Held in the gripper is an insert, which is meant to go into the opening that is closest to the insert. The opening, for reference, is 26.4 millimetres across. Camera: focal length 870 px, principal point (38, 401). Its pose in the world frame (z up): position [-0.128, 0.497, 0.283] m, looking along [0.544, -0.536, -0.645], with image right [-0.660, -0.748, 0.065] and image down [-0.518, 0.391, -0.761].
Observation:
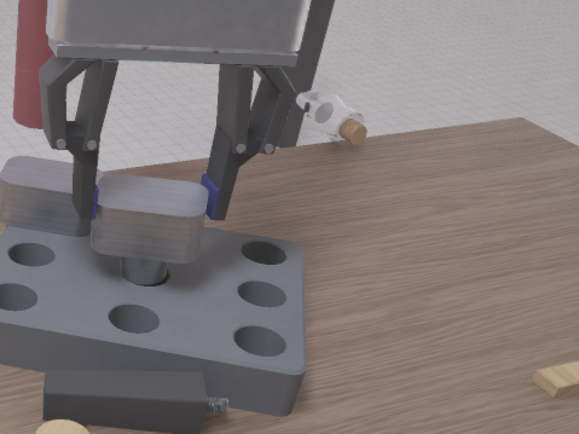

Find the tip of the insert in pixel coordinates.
(142, 272)
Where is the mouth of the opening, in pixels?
(145, 272)
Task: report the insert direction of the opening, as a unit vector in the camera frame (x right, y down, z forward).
[-0.06, 0.76, 0.65]
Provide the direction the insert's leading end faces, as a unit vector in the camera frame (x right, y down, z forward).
[-0.01, 0.76, 0.65]
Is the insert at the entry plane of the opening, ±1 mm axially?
Yes
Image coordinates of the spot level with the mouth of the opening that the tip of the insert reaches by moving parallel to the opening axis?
(142, 273)
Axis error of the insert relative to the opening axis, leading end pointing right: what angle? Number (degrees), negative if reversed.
+3
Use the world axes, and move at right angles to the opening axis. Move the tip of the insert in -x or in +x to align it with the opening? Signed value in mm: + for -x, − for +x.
+0.2
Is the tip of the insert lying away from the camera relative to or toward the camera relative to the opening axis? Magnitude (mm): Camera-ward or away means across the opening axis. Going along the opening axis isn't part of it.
Toward, 1.4 mm
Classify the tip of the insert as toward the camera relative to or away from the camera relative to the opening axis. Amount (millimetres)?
Toward, 1.4 mm
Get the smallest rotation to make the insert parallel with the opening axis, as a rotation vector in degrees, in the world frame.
[2, -2, 0]
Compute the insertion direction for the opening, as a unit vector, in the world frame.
[0.00, 0.00, -1.00]
